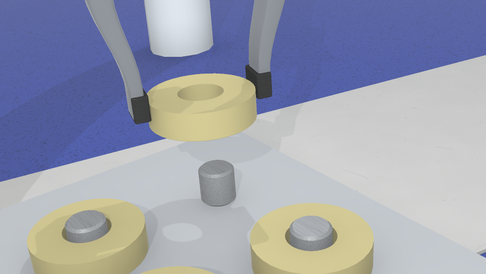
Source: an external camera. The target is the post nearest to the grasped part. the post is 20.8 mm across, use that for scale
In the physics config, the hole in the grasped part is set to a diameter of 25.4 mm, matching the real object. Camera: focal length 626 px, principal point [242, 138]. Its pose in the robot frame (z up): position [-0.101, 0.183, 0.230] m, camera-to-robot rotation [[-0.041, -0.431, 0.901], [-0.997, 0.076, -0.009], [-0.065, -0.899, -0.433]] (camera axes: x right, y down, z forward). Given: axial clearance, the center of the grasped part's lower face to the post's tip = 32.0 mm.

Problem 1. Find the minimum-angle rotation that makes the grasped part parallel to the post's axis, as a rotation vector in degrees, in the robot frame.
[0, 0, 0]
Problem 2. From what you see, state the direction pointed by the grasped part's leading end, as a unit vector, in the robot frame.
[-0.01, 0.00, -1.00]
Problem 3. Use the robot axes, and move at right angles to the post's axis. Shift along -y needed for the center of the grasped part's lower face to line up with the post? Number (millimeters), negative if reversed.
4.4
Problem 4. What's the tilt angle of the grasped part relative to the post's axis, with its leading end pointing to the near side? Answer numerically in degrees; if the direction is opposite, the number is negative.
0
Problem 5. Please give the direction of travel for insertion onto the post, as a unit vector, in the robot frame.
[0.00, 0.00, -1.00]
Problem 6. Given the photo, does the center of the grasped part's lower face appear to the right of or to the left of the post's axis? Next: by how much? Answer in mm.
4.5 mm left
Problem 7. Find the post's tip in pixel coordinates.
[215, 167]
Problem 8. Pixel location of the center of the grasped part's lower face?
[203, 118]
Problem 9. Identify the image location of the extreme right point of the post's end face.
[231, 165]
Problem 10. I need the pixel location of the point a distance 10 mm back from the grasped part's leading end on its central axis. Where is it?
[201, 101]
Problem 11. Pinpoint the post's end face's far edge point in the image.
[215, 159]
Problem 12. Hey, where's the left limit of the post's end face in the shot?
[200, 168]
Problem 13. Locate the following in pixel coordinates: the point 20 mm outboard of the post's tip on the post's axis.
[212, 135]
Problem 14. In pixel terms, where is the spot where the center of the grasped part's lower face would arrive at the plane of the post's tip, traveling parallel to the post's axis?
[208, 169]
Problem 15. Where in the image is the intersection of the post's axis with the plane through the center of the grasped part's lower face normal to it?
[211, 116]
